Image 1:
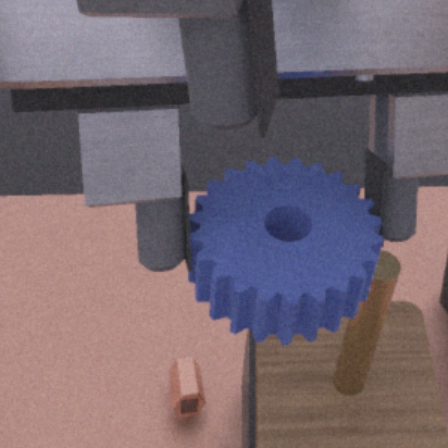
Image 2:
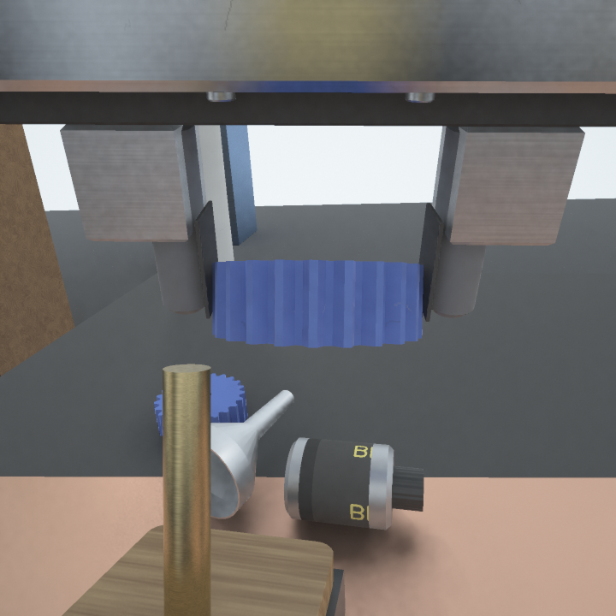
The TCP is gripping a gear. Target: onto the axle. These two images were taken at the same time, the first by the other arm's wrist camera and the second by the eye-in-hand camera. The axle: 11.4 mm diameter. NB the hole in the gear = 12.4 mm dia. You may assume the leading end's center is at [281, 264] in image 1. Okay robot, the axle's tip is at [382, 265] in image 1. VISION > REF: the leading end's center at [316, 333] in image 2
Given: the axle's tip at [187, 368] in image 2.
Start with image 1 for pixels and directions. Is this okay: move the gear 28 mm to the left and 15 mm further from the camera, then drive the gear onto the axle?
No. That move goes the wrong way. Shift the gear 28 mm to the right and 15 mm further from the camera. Then guide it straight on.
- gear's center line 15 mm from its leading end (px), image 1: [287, 227]
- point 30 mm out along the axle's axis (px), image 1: [402, 194]
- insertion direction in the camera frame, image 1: [-0.18, 0.76, 0.62]
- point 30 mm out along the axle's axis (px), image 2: [186, 243]
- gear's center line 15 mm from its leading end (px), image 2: [317, 272]
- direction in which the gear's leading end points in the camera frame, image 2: [-0.01, 1.00, 0.05]
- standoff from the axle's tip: 9 mm
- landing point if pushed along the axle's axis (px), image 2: [316, 368]
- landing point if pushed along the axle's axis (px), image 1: [278, 284]
